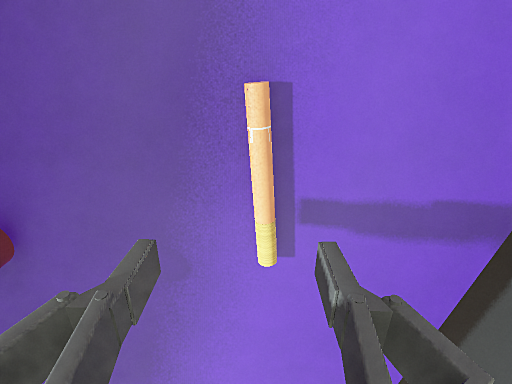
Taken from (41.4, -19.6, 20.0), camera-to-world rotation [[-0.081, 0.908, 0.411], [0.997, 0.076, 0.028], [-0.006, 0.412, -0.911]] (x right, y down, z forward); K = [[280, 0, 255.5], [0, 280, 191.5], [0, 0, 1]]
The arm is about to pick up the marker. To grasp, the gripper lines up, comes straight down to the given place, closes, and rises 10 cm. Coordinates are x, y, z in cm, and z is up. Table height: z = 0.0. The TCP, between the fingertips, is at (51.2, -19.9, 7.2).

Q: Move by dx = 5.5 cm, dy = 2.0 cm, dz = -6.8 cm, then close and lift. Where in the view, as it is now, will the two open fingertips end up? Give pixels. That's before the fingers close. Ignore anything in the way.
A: (211, 261) and (313, 262)

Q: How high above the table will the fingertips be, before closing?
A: 0.4 cm

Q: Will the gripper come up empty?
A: No

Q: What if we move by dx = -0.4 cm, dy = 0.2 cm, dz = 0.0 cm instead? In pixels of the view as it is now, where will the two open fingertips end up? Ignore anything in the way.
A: (162, 249) and (321, 251)

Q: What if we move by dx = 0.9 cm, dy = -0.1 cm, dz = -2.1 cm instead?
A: (168, 247) and (305, 248)

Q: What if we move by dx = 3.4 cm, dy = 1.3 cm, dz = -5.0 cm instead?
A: (199, 252) and (313, 254)

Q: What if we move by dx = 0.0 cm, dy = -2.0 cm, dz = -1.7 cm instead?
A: (135, 236) and (278, 238)

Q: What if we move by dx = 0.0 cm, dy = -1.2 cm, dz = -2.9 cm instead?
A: (155, 226) and (289, 228)

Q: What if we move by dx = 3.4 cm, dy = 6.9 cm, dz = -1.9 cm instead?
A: (273, 286) and (402, 288)

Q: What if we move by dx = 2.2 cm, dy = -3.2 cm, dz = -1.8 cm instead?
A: (120, 262) and (256, 264)

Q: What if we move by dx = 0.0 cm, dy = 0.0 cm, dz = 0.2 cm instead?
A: (157, 258) and (316, 260)
